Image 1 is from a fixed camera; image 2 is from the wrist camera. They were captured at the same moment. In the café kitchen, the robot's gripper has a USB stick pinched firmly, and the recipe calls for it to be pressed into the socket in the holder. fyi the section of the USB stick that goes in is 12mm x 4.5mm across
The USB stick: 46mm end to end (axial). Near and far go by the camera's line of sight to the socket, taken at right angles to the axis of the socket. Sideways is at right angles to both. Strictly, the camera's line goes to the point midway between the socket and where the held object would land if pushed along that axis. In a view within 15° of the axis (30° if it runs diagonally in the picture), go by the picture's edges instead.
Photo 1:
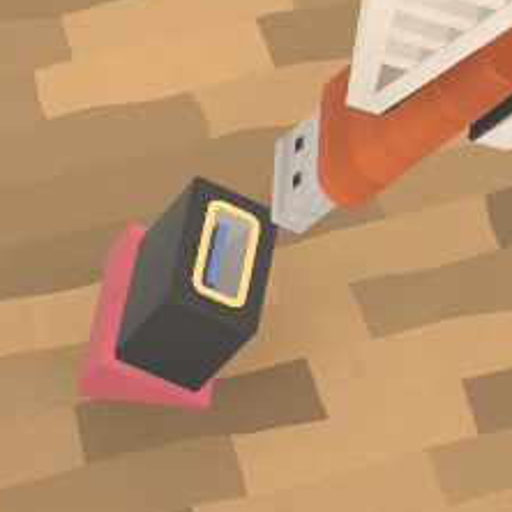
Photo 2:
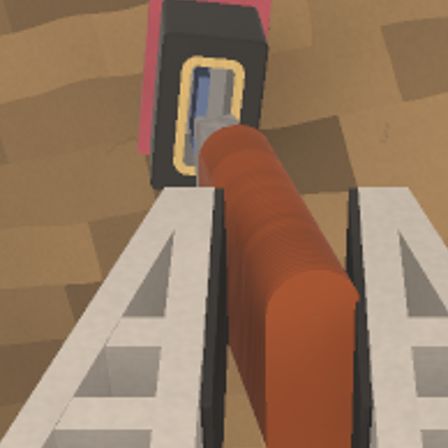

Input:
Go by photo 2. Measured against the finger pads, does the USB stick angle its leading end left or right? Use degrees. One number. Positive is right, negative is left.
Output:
-12
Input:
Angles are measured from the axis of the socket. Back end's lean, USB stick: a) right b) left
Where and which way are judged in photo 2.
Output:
a
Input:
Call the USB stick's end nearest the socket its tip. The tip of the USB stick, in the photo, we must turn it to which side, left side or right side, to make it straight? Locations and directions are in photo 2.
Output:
right
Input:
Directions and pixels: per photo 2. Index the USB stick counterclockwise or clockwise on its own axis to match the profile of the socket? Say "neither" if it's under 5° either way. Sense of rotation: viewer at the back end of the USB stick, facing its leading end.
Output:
Clockwise
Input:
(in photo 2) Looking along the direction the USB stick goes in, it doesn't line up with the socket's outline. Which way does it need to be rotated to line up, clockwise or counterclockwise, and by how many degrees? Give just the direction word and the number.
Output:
clockwise 7
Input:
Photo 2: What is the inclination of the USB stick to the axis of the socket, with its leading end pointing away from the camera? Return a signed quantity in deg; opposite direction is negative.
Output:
-1
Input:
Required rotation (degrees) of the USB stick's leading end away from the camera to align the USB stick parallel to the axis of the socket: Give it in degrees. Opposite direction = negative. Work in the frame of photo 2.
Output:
+1
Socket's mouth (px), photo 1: (226, 253)
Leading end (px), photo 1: (287, 188)
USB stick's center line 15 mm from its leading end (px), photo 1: (356, 134)
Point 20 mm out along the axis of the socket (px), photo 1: (297, 177)
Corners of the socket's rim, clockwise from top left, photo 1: (216, 206), (252, 222), (236, 301), (199, 285)
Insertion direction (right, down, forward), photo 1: [-0.52, 0.40, 0.75]
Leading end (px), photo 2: (215, 167)
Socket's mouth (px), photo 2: (208, 118)
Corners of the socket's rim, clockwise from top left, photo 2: (191, 65), (235, 69), (224, 169), (182, 165)
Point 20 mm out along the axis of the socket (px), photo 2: (215, 178)
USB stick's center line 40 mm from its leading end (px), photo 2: (296, 342)
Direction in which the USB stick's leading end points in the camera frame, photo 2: [-0.22, -0.44, 0.87]
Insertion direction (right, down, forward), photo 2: [-0.09, -0.44, 0.89]
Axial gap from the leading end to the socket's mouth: 17 mm
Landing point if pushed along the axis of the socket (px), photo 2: (209, 117)
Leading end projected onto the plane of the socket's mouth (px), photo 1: (227, 252)
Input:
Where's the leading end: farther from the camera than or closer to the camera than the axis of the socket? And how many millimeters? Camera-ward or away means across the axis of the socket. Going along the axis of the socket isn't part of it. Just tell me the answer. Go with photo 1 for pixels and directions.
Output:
0 mm
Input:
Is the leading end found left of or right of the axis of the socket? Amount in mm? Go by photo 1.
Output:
0 mm
